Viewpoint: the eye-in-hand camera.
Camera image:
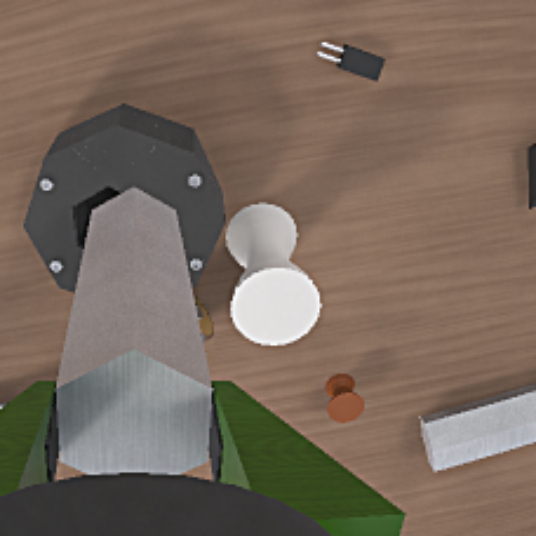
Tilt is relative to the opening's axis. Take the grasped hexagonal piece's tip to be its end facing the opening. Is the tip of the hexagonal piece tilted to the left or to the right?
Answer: The tip is tilted to the left.

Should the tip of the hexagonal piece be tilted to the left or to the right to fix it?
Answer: The tip should be tilted to the right.

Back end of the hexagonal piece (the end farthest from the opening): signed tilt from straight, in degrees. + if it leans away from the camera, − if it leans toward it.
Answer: -8°

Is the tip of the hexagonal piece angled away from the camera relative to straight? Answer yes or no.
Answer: yes

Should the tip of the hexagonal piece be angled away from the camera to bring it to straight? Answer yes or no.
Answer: no

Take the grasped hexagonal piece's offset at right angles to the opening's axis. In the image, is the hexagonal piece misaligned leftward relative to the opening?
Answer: No

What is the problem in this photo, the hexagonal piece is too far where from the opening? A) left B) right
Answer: B

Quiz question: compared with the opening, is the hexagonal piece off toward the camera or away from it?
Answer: Toward it

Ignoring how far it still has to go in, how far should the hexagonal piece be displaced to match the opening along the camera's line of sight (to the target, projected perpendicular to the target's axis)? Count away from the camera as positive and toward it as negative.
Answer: +20.0 mm

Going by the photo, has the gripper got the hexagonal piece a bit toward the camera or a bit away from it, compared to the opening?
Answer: A bit toward the camera, 20.0 mm.
